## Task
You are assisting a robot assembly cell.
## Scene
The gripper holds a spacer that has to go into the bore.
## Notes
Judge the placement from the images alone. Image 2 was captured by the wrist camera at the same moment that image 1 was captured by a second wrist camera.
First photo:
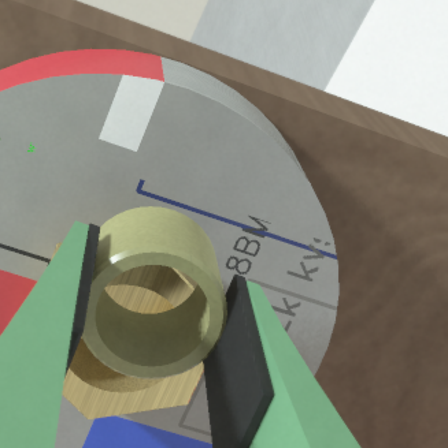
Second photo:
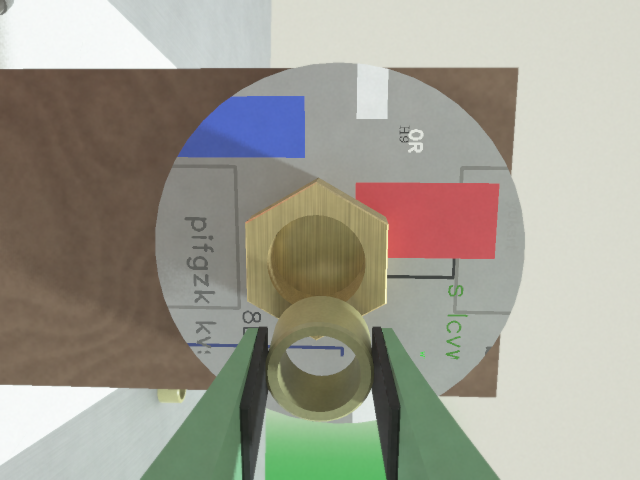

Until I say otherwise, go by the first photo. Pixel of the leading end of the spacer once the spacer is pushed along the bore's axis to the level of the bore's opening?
(149, 256)
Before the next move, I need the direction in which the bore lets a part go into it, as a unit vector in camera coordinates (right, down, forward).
[-0.03, -0.34, 0.94]
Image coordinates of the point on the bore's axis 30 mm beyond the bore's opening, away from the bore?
(121, 447)
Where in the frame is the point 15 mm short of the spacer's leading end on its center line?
(152, 309)
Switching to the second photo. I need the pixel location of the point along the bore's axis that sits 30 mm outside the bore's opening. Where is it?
(307, 299)
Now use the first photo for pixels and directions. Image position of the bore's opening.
(122, 340)
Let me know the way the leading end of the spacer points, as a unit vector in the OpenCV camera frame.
[-0.03, -0.29, 0.96]
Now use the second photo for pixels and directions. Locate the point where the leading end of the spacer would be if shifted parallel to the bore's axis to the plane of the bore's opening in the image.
(322, 335)
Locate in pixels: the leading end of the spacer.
(321, 341)
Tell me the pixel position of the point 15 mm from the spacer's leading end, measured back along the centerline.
(319, 369)
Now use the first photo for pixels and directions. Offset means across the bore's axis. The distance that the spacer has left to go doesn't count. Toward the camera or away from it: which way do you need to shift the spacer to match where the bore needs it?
Away
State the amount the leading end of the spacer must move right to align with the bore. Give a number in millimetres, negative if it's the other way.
-5.4
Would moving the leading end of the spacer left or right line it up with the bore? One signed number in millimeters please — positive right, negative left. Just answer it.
-5.4
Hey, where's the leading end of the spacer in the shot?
(150, 268)
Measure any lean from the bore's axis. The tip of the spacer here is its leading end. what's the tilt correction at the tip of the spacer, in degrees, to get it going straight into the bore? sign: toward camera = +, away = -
+3°
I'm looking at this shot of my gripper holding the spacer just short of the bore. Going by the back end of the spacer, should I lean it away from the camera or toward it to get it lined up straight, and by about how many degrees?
Away from the camera, 3°
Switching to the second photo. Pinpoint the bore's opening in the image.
(316, 263)
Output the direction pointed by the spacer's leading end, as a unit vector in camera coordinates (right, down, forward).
[0.03, -0.25, 0.97]
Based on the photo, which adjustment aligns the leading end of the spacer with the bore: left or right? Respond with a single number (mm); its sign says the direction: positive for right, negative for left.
-4.8
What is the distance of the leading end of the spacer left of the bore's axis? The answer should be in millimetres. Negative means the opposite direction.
-4.8
